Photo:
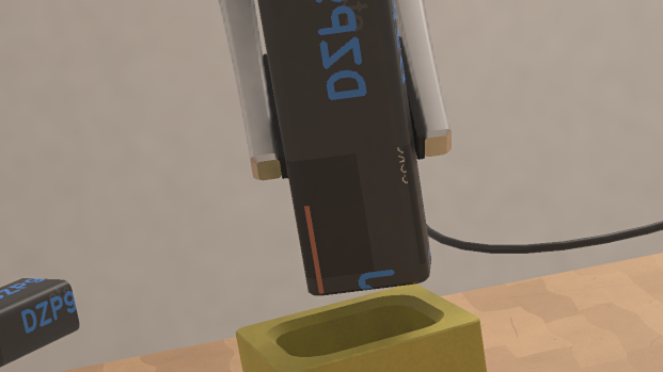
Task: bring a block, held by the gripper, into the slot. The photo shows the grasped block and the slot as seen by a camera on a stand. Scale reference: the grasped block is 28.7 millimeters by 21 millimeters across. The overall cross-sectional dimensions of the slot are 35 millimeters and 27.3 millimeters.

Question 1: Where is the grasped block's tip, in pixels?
[371, 277]
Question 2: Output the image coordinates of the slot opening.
[354, 324]
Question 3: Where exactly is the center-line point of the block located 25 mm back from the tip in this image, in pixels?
[355, 175]
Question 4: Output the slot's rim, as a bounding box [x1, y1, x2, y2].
[266, 293, 445, 358]
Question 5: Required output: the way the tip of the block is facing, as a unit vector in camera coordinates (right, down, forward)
[0.13, 0.95, 0.28]
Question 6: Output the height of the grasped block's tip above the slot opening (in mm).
9.0
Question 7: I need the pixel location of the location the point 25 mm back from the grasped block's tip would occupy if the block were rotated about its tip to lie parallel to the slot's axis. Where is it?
[355, 175]
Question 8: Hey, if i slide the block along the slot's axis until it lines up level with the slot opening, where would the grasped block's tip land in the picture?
[377, 313]
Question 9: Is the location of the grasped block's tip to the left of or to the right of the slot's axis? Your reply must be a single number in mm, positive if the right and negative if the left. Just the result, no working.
5.7
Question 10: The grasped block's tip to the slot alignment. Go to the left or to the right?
left
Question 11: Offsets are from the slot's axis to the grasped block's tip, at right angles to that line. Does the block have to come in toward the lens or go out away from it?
in
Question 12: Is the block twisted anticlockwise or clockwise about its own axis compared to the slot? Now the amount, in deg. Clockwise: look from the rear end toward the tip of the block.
25.8° clockwise
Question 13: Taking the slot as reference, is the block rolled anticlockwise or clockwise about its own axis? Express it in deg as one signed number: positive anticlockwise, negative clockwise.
-25.8
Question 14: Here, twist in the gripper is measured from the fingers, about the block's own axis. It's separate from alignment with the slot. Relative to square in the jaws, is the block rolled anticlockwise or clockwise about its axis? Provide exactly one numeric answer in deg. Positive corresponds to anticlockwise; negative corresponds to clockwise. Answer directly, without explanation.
-10.0
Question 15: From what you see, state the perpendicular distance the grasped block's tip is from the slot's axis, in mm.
7.9
